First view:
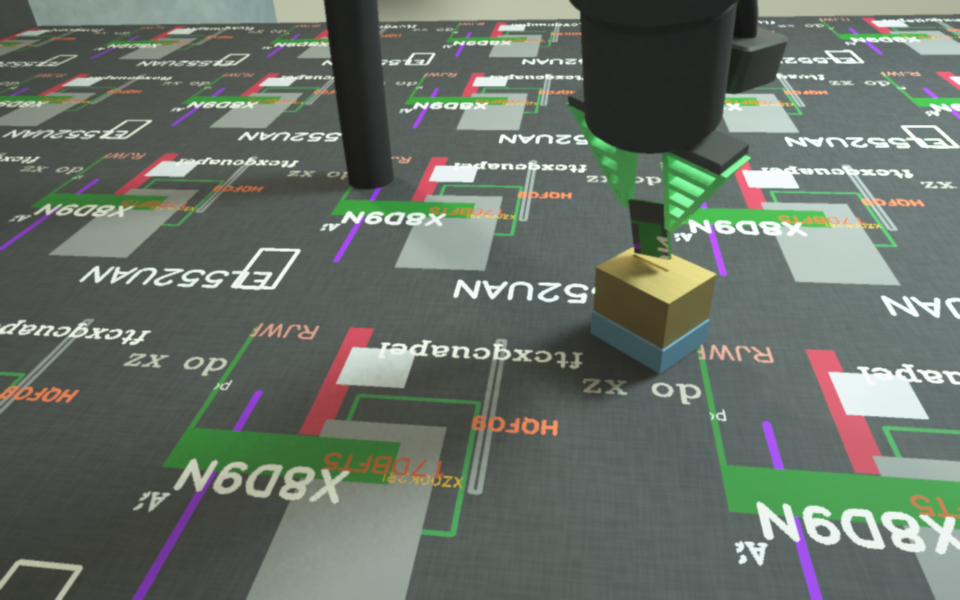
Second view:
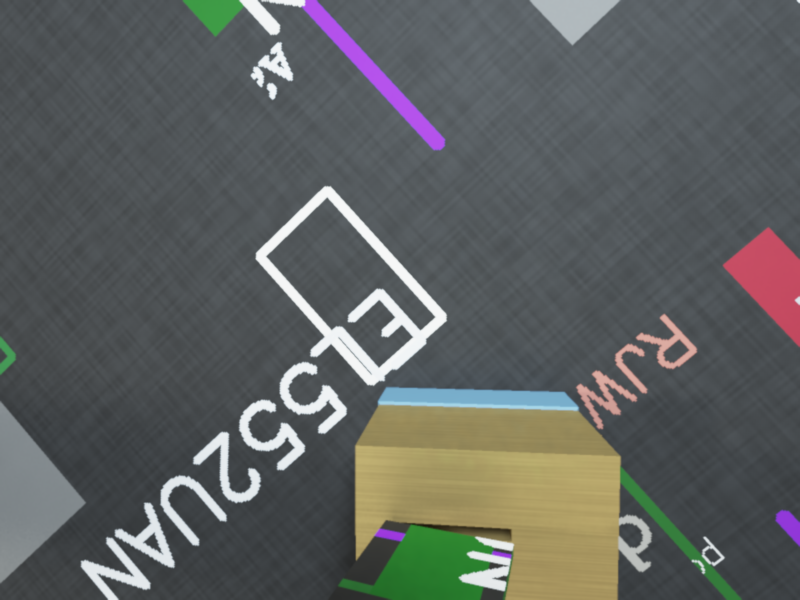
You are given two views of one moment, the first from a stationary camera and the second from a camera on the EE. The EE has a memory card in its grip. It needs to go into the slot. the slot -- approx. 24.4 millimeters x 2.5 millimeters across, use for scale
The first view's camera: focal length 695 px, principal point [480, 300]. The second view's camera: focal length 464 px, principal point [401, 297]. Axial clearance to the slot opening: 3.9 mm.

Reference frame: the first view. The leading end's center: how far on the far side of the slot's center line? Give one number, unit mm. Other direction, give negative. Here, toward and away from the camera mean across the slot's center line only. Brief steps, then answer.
The first view: leading end at [652, 256], slot at [650, 262]
The second view: leading end at [447, 536], slot at [446, 531]
Let g be the gap along the axis, d the offset away from the first view's camera, and s the offset to the right in the first view
s ≈ 0.8 mm
In the first view it looks 3.8 mm out along the axis: 0.86 g + 0.51 d = 3.8
In the second view it looks 0.8 mm out along the axis: 0.49 g - 0.7 d - 0.52 s = 0.8
Solving: g = 3.9 mm, d = 1.0 mm
Answer: 1.0
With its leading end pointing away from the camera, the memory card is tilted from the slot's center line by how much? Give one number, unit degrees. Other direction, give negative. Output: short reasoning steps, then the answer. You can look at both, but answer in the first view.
If it were straight, the memory card would be seen about 60° from end-on
It's seen about 68° from end-on
Its rear end leans 68 - 60 = 8° farther from the camera, so its leading end points closer to the camera
Answer: -8
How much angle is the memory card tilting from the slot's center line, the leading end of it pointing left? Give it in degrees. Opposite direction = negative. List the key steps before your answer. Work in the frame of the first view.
Leading end at [652, 256]
30 mm back along its center line: [647, 204]
If it were straight, that would be at [658, 207]
The difference has a component of 11.1 px left
At about 1.93 px/mm, that's 11.1 / 1.93 = 5.8 mm
Its rear end leans asin(5.8 / 30) = 11° that way, so its leading end points right
Answer: -11
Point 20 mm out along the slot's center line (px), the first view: [653, 231]
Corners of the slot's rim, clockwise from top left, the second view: [384, 521], [511, 528], [511, 541], [384, 533]
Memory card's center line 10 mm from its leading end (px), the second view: [432, 568]
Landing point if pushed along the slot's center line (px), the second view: [447, 525]
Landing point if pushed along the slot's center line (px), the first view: [651, 262]
